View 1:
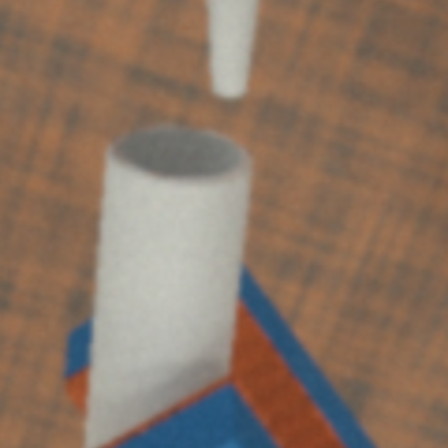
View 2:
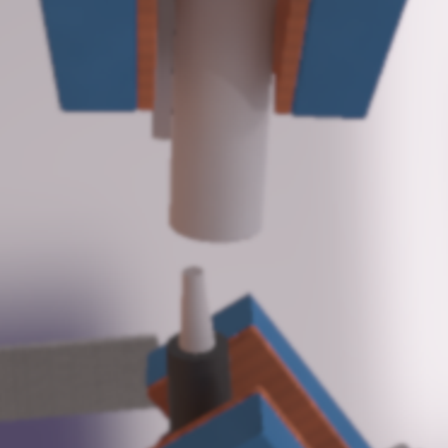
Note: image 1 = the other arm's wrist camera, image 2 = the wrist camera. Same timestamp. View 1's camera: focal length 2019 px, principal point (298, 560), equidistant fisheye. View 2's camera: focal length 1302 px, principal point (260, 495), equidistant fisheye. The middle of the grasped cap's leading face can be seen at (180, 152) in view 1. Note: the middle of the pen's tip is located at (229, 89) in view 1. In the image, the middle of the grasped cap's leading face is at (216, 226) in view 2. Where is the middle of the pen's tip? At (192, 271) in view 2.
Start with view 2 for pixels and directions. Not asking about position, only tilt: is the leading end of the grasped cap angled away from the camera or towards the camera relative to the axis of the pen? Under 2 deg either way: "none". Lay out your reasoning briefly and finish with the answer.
Leading end at (216, 226)
20 mm back along its center line: (222, 74)
If it were straight, that would be at (209, 77)
The difference has a component of 3.4 px away from the camera
At about 2.64 px/mm, that's 3.4 / 2.64 = 1.3 mm
Its tail end leans asin(1.3 / 20) = 4° that way, so its leading end points towards the camera
=> Towards

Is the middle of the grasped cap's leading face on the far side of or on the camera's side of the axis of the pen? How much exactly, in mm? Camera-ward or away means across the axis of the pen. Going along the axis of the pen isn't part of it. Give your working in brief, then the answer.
View 2: leading end at (216, 226), pen at (192, 271)
View 1: leading end at (180, 152), pen at (229, 89)
Let g be the gap along the axis, d the offset away from view 2's camera, and s the offset to the right in view 2
s ≈ 3.2 mm
In view 2 it looks 5.6 mm out along the axis: 0.89 g + 0.46 d - 0.01 s = 5.6
In view 1 it looks -3.7 mm across the axis (right is positive): -1.0 d + 0.03 s = -3.7
Solving: g = 4.4 mm, d = 3.8 mm
=> Far side, 3.8 mm

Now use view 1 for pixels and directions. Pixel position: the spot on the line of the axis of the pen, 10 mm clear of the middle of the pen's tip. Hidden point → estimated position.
(224, 195)

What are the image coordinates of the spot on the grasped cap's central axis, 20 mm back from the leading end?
(160, 365)

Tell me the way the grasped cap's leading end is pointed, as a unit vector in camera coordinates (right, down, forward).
[0.12, -0.82, -0.56]

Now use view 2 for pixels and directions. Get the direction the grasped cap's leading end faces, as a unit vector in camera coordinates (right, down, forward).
[-0.05, 0.83, 0.55]

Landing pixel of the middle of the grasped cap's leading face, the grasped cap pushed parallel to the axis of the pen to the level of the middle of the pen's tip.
(217, 256)

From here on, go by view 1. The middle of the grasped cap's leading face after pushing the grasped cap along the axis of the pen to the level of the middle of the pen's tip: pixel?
(181, 105)
